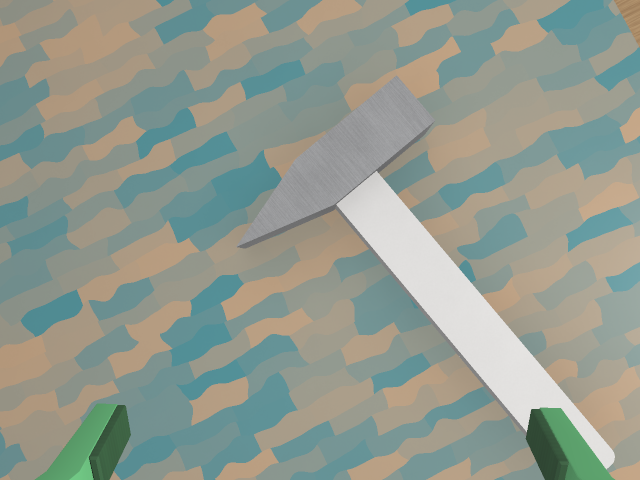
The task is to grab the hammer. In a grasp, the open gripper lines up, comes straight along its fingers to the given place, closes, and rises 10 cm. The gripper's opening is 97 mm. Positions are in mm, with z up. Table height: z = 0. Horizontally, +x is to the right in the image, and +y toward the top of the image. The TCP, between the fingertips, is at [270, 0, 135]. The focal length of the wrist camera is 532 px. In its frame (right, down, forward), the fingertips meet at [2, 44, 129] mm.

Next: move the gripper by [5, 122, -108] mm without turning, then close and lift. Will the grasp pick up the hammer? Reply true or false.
false
